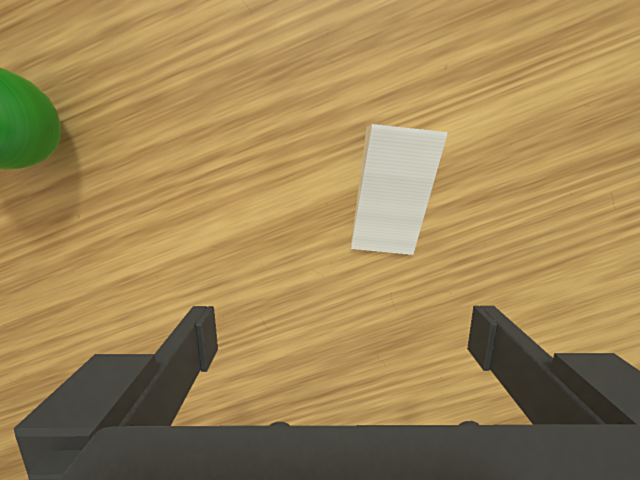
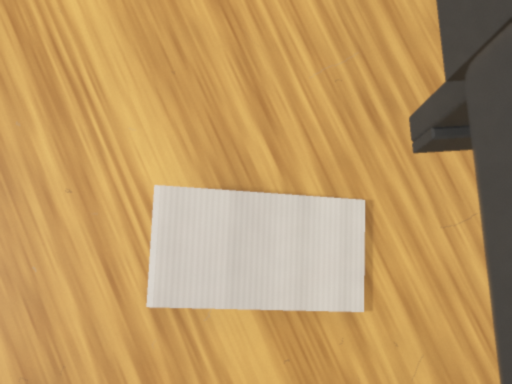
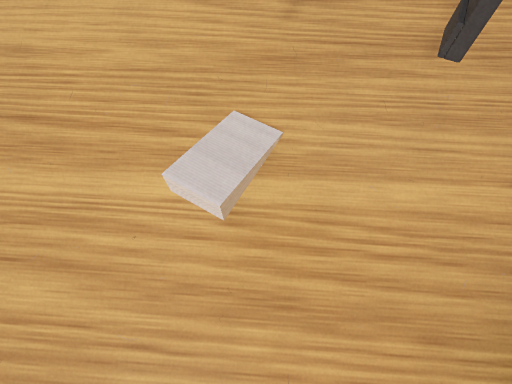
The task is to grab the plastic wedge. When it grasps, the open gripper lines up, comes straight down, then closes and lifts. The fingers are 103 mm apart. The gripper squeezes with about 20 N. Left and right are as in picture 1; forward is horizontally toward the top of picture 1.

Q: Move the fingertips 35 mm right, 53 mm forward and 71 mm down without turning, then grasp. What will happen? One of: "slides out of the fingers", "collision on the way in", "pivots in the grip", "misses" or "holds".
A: holds
